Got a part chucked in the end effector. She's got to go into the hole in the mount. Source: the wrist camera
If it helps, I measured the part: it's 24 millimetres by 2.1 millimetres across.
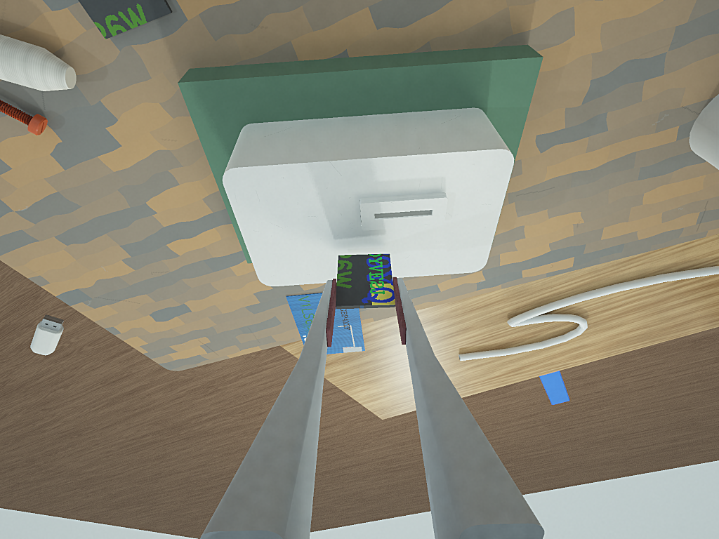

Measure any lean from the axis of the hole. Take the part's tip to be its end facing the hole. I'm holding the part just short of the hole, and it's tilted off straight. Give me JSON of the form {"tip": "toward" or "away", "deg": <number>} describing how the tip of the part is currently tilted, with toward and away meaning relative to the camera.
{"tip": "away", "deg": 3.2}
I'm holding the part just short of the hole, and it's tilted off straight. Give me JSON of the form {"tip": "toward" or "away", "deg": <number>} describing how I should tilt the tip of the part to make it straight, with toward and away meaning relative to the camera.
{"tip": "toward", "deg": 3.2}
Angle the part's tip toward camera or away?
toward
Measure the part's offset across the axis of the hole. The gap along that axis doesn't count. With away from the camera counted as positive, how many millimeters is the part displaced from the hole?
19.9 mm
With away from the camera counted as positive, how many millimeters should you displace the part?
-19.9 mm
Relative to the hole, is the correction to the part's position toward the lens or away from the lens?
Toward the lens
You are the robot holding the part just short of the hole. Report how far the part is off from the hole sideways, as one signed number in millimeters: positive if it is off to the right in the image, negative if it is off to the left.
-19.8 mm
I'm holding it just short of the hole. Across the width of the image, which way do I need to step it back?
To the right.
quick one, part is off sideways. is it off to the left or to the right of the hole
to the left
